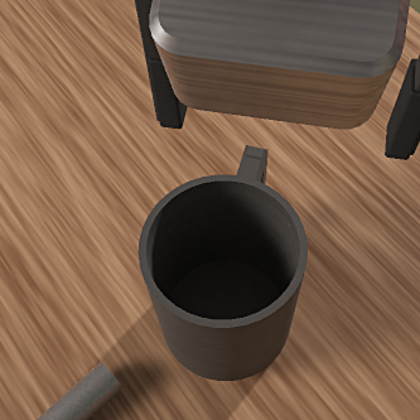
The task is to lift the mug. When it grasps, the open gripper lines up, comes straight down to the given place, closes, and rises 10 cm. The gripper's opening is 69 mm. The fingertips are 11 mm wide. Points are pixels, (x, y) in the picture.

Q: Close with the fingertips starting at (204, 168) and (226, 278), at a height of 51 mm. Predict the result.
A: It's held firmly, and lifts cleanly.
